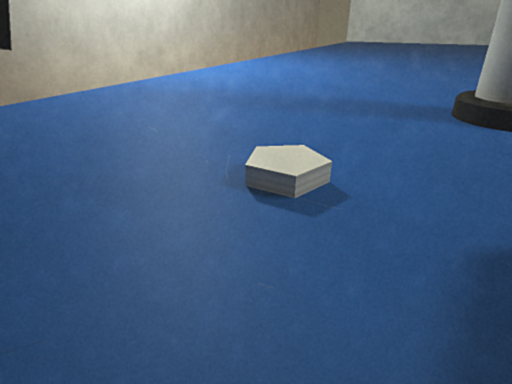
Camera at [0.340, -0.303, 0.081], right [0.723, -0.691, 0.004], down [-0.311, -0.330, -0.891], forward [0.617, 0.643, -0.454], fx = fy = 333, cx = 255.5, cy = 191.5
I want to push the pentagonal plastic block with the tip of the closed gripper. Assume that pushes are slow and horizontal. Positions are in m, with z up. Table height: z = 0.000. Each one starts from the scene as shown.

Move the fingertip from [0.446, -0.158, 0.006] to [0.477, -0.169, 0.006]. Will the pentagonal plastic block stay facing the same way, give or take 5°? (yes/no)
no

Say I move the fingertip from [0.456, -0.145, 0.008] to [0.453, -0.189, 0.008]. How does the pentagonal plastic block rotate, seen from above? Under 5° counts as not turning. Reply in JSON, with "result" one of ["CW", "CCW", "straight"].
{"result": "CCW"}

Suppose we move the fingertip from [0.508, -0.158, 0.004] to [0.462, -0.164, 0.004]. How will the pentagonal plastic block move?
It slides, and turns counterclockwise by about 35° (seen from above).

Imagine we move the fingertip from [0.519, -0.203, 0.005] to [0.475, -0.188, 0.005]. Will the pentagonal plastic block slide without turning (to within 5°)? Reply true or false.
true

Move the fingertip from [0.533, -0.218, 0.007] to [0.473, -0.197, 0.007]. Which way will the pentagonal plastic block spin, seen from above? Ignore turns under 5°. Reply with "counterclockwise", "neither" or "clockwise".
clockwise

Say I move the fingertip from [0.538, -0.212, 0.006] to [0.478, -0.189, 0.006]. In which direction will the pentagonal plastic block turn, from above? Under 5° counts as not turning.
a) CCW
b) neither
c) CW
b

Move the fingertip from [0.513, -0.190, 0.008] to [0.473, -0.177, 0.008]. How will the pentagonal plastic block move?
It slides, and turns counterclockwise by about 45° (seen from above).

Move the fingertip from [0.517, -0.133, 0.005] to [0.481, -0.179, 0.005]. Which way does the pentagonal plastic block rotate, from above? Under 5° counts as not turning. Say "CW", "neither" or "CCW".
neither
